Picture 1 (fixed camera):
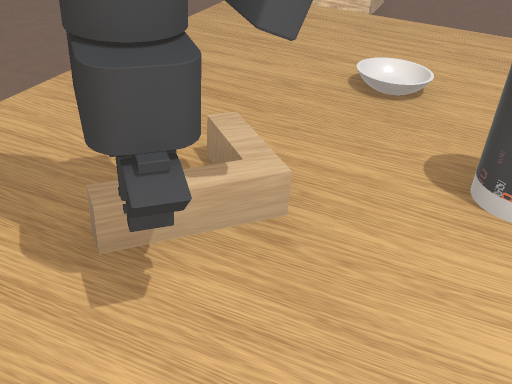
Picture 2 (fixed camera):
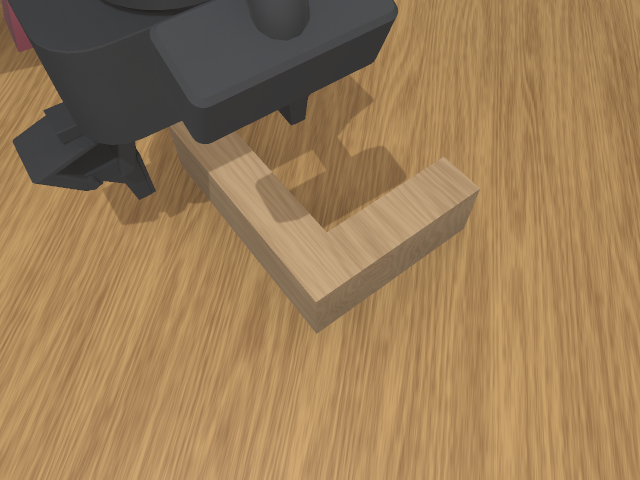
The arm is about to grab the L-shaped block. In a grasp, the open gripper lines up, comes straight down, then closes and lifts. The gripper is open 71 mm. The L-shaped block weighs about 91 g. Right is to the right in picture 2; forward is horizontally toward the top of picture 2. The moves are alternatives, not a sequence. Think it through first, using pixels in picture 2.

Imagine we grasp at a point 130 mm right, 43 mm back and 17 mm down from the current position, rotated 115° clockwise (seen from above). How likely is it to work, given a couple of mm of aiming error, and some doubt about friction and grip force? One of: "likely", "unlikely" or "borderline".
Open fingertips: (471, 176) and (520, 307)
Their height above the table: 19 mm
Way in: clear.
The fingers overlap it by 15 mm from their tips.
They only catch its edge, so the first finger pushes it aside.
Answer: unlikely

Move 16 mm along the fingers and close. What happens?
Open fingertips: (155, 195) and (281, 134)
Their height above the table: 19 mm
Way in: clear.
The fingers overlap it by 14 mm from their tips.
Width at the pads: 24 mm
Once gripped, the pads press on it head-on.
Weight: about 91 g
Center of mass: (309, 217), 54 mm horizontally from the middle of where it's gripped
The pads can hold that.
Answer: It's held firmly, and lifts cleanly.

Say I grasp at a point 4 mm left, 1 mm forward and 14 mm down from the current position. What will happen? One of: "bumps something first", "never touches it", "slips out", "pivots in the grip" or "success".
Open fingertips: (146, 191) and (273, 129)
Their height above the table: 22 mm
Way in: clear.
The fingers overlap it by 12 mm from their tips.
Width at the pads: 25 mm
Once gripped, the pads press on it head-on.
Weight: about 91 g
Center of mass: (309, 217), 57 mm horizontally from the middle of where it's gripped
The pads can hold that.
Answer: success

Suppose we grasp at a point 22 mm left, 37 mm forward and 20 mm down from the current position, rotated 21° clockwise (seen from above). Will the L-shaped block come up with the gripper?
Open fingertips: (120, 126) and (251, 105)
Their height above the table: 16 mm
Way in: clear.
The fingers overlap it by 17 mm from their tips.
They only catch its edge, so the first finger pushes it aside.
Answer: No.

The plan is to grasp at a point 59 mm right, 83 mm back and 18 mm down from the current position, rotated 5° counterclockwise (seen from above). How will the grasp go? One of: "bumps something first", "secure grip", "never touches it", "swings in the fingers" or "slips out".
Open fingertips: (273, 370) and (402, 273)
Their height above the table: 18 mm
Way in: a finger hits the L-shaped block at (398, 245).
Answer: bumps something first

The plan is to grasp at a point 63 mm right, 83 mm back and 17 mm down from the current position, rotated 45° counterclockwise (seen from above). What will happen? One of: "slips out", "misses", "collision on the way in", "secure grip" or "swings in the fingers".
Open fingertips: (335, 401) and (363, 246)
Their height above the table: 19 mm
Way in: a finger hits the L-shaped block at (340, 224).
Answer: collision on the way in

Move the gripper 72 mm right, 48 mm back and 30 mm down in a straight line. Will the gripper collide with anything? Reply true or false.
Path of the gripper's tip: (215, 142) to (367, 261)
Height above the table: 35 mm to 5 mm
After 61 mm, a finger hits the L-shaped block at (431, 165).
Answer: true
